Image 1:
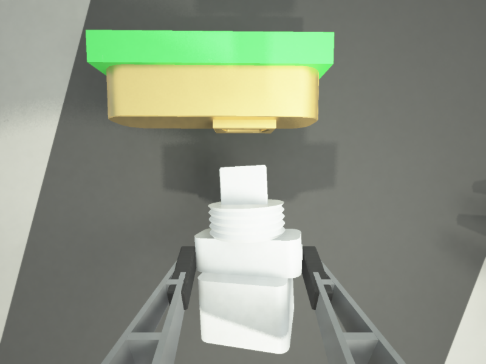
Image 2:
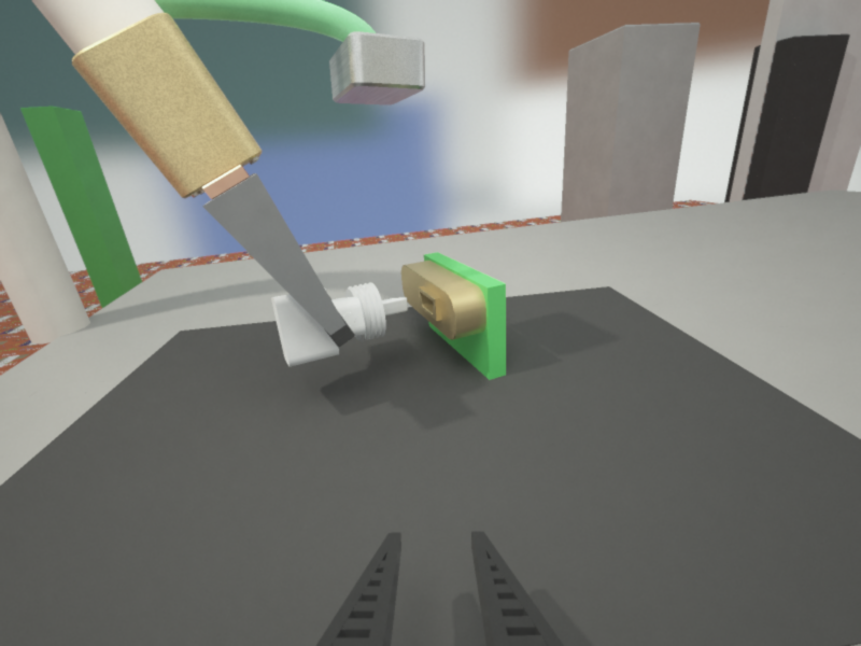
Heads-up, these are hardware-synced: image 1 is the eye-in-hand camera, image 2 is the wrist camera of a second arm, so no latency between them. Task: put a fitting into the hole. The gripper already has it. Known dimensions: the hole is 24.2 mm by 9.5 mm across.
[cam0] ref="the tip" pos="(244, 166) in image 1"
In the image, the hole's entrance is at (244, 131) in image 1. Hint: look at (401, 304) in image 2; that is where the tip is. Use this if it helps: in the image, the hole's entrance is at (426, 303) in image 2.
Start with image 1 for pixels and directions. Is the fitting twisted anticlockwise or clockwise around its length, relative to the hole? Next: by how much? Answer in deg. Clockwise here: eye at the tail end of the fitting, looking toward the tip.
anticlockwise, 17 degrees
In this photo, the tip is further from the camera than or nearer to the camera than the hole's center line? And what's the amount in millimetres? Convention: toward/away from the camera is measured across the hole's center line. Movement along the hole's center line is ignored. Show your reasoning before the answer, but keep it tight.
Image 1: tip at (244, 166), hole at (244, 131)
Image 2: tip at (401, 304), hole at (426, 303)
Let g be the gap along the axis, d the offset away from image 1's camera, and s the offset to the right in image 1
s ≈ 0.0 mm
In image 1 it looks 17.4 mm out along the axis: 0.99 g + 0.15 d = 17.4
In image 2 it looks -3.1 mm across the axis (down is positive): 0.94 d + 0.34 s = -3.1
Solving: g = 18.1 mm, d = -3.3 mm
=> nearer, 3.3 mm
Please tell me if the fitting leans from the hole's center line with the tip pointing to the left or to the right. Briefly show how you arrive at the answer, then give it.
Tip at (244, 166)
50 mm back along its center line: (248, 263)
If it were straight, that would be at (243, 262)
The difference has a component of 4.8 px to the right
At about 1.93 px/mm, that's 4.8 / 1.93 = 2.5 mm
Its tail end leans asin(2.5 / 50) = 3° that way, so its tip points to the left
=> left
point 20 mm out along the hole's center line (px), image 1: (244, 170)
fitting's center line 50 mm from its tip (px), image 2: (329, 319)
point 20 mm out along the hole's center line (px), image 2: (399, 309)
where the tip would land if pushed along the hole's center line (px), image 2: (426, 299)
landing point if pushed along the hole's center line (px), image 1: (244, 130)
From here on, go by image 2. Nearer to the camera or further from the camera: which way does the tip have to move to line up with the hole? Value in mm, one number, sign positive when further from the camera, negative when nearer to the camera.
1.1
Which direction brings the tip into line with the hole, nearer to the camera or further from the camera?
further
